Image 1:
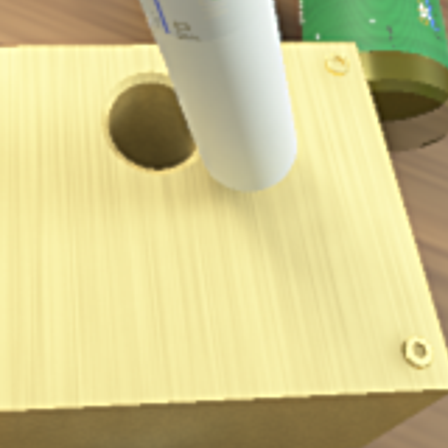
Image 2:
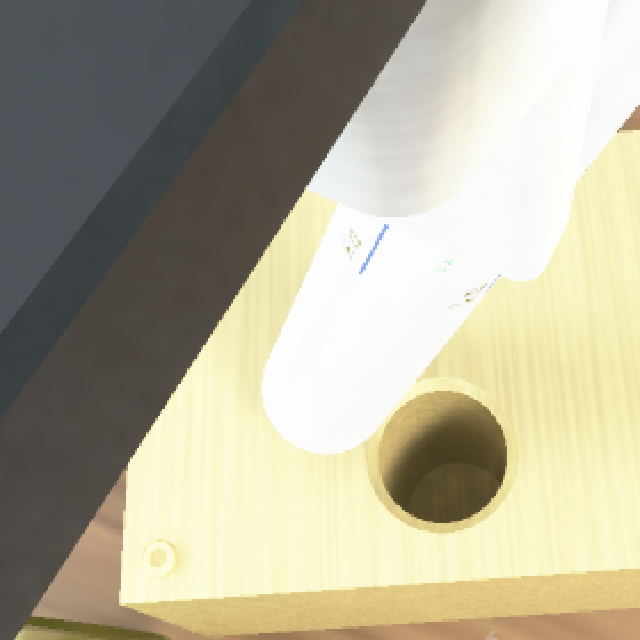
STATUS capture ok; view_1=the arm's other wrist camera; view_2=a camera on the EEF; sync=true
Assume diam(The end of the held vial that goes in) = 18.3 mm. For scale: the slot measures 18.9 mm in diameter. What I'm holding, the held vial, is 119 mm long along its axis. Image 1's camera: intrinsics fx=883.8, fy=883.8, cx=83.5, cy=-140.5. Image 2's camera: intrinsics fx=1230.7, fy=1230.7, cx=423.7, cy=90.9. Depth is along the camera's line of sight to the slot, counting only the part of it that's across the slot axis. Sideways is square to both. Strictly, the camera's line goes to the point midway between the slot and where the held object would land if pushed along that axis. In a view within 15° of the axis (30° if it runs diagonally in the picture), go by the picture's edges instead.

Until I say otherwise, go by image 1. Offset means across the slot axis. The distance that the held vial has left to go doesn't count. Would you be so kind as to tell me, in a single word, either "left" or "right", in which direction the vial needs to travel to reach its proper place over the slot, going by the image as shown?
left
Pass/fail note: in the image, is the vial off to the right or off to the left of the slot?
Off to the right
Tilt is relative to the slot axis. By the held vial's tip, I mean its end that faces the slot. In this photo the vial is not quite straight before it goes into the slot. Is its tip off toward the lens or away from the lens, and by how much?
Away from the lens, 10°
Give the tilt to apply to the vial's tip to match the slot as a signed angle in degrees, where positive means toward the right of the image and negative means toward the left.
-16°
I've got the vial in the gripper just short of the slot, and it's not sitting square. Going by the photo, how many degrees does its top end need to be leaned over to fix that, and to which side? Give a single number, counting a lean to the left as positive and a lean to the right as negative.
-16°
